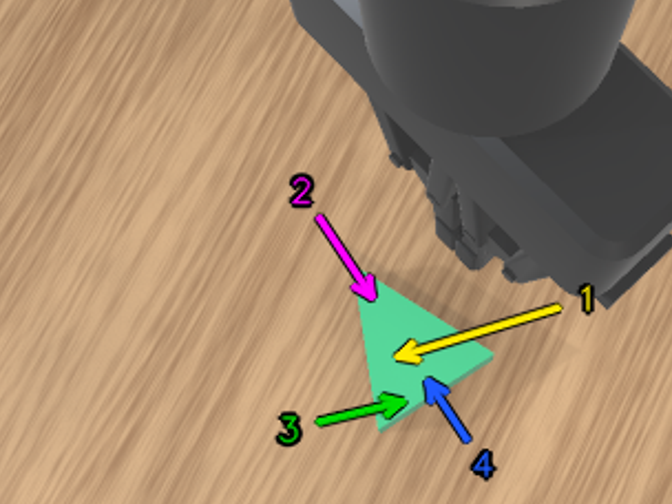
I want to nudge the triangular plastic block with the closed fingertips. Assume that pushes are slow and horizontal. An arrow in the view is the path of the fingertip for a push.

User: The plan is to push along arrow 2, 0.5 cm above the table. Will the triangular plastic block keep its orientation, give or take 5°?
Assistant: Yes
